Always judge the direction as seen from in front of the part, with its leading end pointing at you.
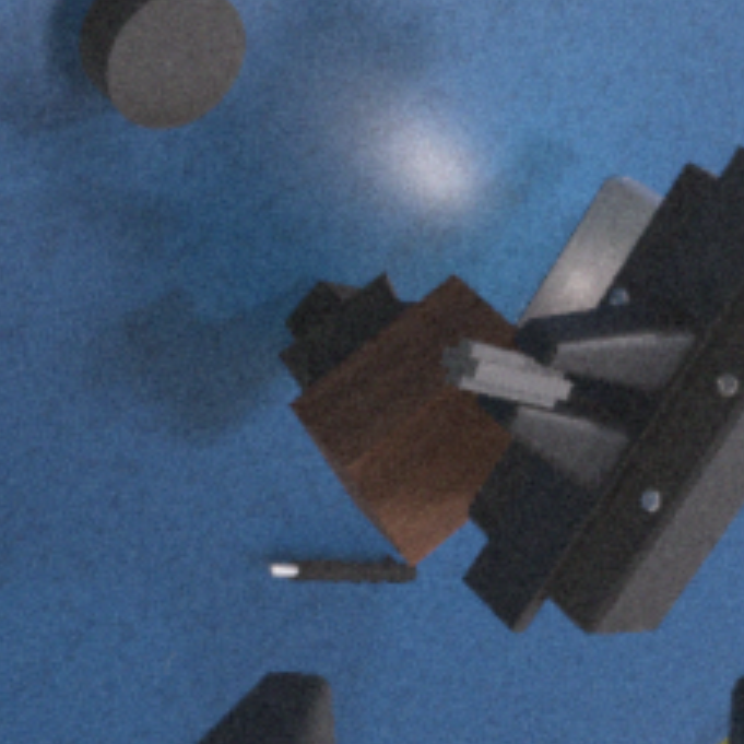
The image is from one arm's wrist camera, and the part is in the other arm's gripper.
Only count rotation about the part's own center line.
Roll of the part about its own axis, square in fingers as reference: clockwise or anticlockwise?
anticlockwise
